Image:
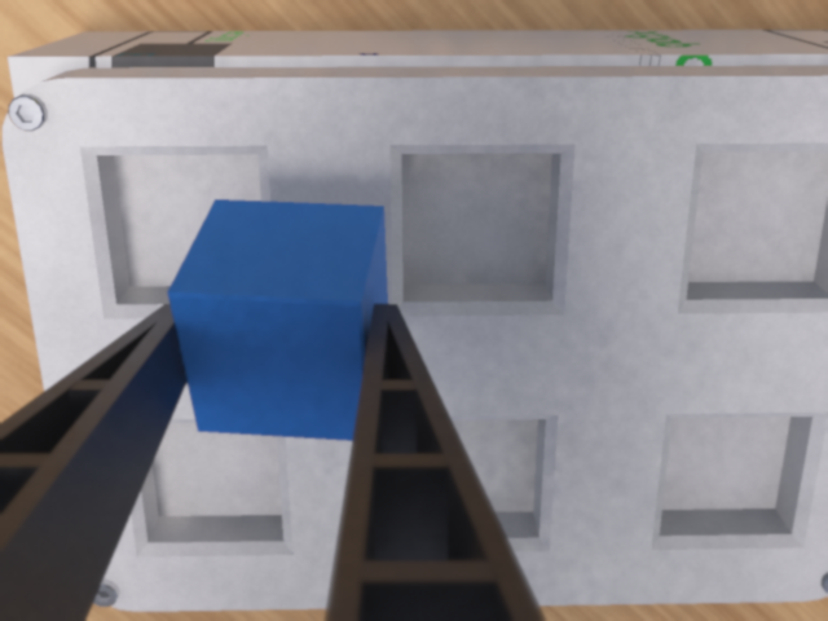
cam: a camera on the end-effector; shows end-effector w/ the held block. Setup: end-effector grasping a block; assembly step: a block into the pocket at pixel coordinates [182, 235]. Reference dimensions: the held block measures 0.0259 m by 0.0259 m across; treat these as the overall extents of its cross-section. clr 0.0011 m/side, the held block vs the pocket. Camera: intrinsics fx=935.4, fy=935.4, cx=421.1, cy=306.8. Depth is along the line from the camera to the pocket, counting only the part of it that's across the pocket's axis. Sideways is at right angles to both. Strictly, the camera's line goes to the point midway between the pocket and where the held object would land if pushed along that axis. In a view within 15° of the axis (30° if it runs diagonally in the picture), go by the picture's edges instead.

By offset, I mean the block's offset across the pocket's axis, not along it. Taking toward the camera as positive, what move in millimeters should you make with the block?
-11.4 mm
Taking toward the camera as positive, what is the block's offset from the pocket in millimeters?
11.4 mm
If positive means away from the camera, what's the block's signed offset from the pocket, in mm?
-11.4 mm
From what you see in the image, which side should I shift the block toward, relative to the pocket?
The left
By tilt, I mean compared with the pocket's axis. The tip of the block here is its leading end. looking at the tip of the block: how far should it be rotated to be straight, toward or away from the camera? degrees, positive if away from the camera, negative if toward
+17°
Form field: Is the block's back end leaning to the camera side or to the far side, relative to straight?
The back end leans 17° to the far side.
